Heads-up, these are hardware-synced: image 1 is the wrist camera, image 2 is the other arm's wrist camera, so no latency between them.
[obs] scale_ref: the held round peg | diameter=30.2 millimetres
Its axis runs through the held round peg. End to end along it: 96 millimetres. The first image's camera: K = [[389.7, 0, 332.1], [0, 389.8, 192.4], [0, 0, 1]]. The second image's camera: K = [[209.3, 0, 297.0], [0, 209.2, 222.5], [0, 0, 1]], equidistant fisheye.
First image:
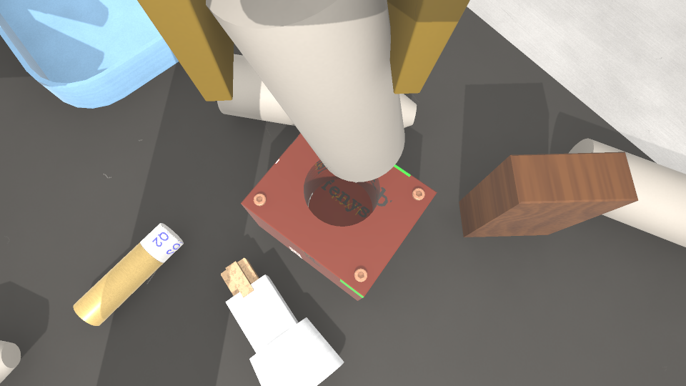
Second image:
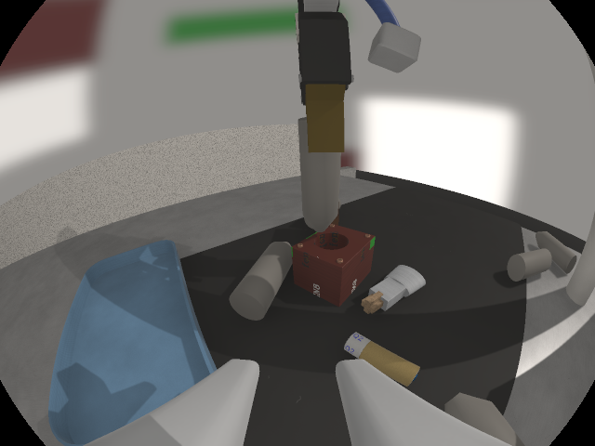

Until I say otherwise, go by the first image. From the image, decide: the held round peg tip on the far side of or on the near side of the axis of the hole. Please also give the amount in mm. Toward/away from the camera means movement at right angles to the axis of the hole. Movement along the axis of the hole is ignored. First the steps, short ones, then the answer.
The first image: leading end at (368, 158), hole at (341, 189)
The second image: leading end at (319, 228), hole at (331, 240)
Let g be the gap along the axis, d the offset away from the first image's camera, and s the offset to the right in the first image
s ≈ 8.4 mm
In the first image it looks 12.4 mm out along the axis: 0.31 g + 0.95 d - 0.08 s = 12.4
In the second image it looks 10.6 mm out along the axis: 0.88 g + 0.05 d + 0.48 s = 10.6
Solving: g = 6.8 mm, d = 11.5 mm
Answer: 11.5 mm to the far side

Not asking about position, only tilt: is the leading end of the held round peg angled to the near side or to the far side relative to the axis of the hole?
Far side

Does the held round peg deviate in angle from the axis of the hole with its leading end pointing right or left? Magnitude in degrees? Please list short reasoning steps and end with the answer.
Leading end at (368, 158)
50 mm back along its center line: (341, 93)
If it were straight, that would be at (383, 86)
The difference has a component of 41.2 px left
At about 3.76 px/mm, that's 41.2 / 3.76 = 11.0 mm
Its rear end leans asin(11.0 / 50) = 13° that way, so its leading end points right
Answer: 13° right

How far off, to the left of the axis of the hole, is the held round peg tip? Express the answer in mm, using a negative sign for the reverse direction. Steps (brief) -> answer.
Leading end at (368, 158), hole at (341, 189)
Gap along the axis ≈ 6.9 mm
Pushed straight in, it lands at (366, 165)
Its miss has a component of 20.9 px right
Scale that way ≈ 2.5 px/mm
Offset = 20.9 / 2.5 = 8.4 mm
Answer: -8.4
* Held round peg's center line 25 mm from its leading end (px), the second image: (320, 205)
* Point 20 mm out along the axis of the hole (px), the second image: (331, 219)
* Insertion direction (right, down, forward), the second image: [0.06, 0.91, 0.40]
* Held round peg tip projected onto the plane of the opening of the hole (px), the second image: (319, 235)

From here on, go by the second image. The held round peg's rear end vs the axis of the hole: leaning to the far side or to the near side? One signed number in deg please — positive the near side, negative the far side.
13

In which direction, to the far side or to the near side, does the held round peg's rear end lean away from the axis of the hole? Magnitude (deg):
13° to the near side
